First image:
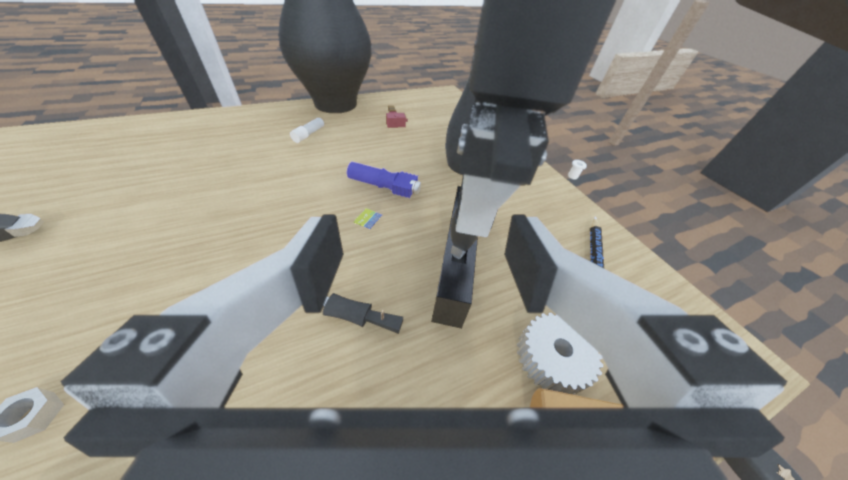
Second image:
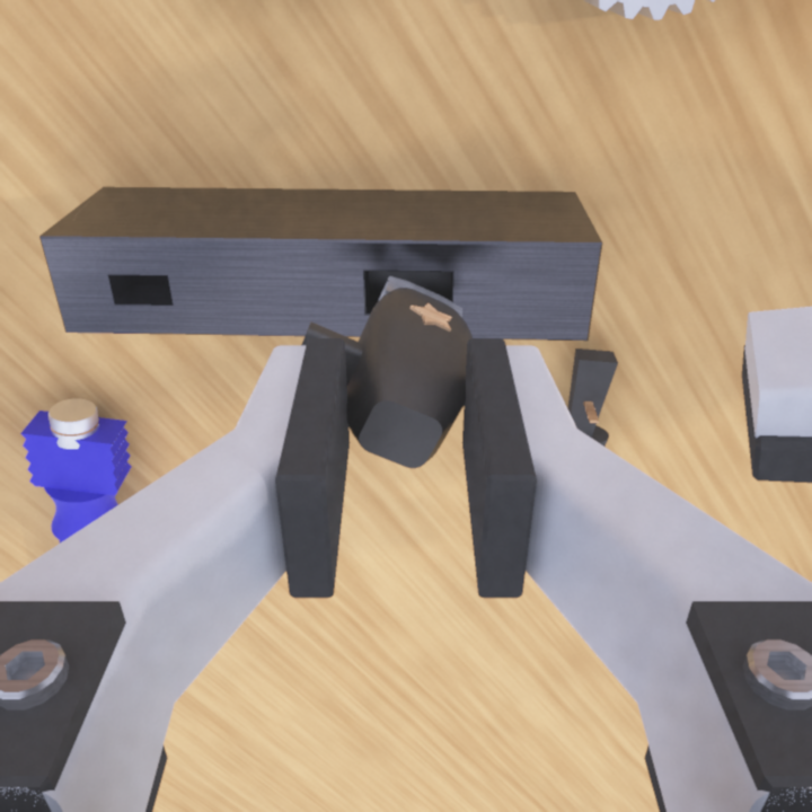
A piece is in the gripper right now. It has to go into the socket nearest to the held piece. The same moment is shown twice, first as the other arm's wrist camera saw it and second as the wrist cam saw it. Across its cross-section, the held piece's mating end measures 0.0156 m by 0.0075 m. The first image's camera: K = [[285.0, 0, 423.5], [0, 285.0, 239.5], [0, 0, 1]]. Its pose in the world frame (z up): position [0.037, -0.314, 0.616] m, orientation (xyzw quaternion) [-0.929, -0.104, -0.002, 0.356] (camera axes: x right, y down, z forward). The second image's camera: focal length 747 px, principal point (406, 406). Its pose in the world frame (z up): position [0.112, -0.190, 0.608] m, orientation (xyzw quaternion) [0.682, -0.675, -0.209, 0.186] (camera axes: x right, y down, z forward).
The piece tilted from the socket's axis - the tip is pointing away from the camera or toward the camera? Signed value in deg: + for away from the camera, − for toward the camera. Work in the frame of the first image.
-2
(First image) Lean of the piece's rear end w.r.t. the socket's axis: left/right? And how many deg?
1 deg right
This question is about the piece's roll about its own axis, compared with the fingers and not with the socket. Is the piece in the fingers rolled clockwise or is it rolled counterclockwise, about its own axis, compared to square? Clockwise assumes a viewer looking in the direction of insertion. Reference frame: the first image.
Clockwise
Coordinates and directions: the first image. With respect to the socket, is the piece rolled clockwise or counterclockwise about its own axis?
Clockwise
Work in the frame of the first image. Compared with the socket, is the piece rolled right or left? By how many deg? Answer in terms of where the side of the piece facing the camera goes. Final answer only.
24 deg left
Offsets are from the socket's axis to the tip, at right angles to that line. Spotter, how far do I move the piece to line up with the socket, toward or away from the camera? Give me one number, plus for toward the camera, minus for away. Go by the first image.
-2.4 mm
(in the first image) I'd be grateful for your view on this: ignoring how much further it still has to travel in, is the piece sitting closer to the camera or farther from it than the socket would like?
closer
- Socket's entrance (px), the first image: (460, 252)
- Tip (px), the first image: (459, 254)
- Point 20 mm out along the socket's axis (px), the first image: (465, 232)
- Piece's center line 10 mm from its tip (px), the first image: (462, 244)
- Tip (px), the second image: (420, 296)
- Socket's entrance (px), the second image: (408, 293)
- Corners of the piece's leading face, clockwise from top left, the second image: (406, 280), (441, 296), (433, 311), (399, 296)
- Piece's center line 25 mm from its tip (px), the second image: (412, 352)
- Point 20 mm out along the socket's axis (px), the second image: (405, 339)
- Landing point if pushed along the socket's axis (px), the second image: (420, 295)
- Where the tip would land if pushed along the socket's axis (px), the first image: (459, 254)
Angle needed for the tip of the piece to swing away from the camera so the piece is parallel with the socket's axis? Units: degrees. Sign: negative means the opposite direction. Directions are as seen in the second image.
-1
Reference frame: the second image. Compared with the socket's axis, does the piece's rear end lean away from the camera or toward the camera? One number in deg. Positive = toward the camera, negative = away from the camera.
1
